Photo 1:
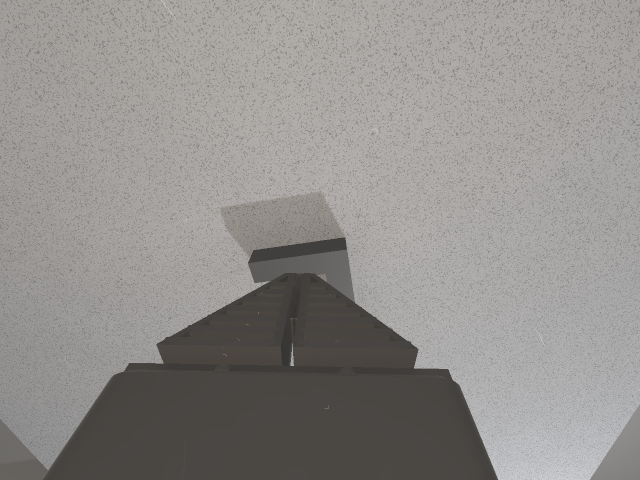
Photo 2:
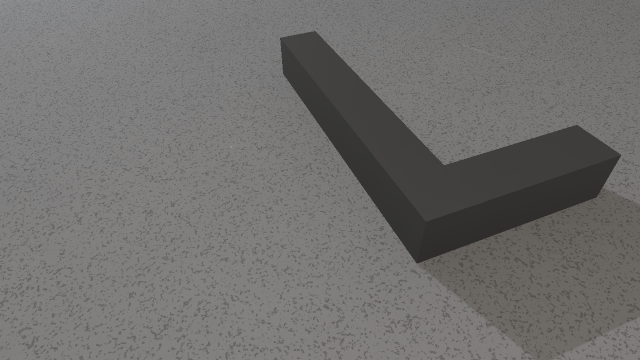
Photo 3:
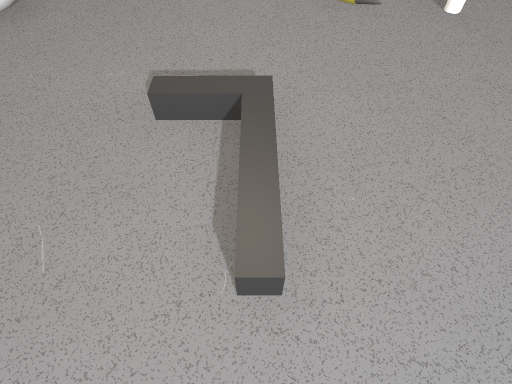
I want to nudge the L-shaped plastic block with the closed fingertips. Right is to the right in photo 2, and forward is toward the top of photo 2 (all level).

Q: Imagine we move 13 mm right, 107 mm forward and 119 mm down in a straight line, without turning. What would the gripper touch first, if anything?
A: Nothing
